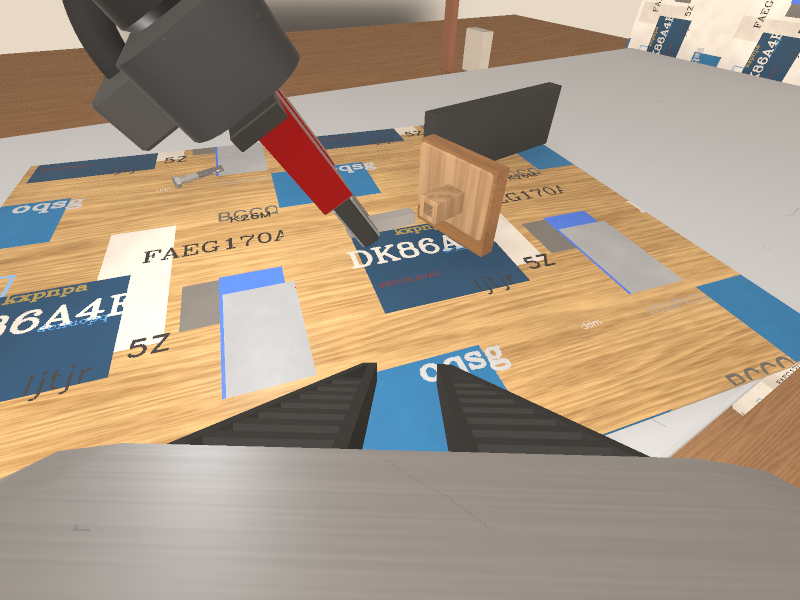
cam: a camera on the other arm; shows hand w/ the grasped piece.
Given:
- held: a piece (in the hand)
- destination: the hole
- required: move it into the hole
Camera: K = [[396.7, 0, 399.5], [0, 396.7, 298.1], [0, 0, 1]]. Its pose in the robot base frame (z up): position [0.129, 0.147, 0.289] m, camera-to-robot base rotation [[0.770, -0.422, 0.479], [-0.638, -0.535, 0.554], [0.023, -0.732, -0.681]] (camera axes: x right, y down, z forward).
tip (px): (412, 215)
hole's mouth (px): (427, 210)
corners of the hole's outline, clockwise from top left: (423, 201), (432, 206), (431, 218), (422, 213)
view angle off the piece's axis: 71°
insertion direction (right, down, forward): [0.77, -0.42, 0.48]
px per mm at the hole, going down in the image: 1.5
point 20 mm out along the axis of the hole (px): (404, 220)
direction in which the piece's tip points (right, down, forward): [0.93, -0.25, 0.26]
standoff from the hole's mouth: 12 mm
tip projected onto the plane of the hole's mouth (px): (426, 209)

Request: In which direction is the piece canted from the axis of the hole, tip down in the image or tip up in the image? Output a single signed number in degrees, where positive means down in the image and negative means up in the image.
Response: 10

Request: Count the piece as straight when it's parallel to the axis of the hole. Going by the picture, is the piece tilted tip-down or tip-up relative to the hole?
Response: tip-down

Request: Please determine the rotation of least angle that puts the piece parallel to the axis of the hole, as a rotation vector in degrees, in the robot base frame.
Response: [0, 2, 18]

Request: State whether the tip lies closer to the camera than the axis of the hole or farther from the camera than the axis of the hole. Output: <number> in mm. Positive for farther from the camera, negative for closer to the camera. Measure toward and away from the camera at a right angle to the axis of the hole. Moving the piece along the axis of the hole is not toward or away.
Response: 1

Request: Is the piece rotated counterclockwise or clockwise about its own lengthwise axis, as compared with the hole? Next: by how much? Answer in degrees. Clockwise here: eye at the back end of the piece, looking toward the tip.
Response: Can't tell exactly from this view: somewhere between 21° clockwise and 11° counterclockwise. I'd look again from closer, or from another side.

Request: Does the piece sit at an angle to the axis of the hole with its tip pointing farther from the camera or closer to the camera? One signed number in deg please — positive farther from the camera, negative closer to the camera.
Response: -16

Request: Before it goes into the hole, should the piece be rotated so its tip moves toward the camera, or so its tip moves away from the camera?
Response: It should be rotated so its tip moves away from the camera.

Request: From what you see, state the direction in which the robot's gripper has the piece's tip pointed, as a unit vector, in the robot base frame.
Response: [0.95, -0.32, 0.03]

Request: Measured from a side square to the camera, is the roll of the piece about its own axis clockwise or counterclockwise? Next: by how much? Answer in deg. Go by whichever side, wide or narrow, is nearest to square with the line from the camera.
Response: Hard to tell from this view: somewhere between 53° clockwise and 21° clockwise. A closer look or another angle would help.

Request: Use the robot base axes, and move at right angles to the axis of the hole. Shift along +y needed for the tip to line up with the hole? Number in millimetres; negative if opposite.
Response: -1
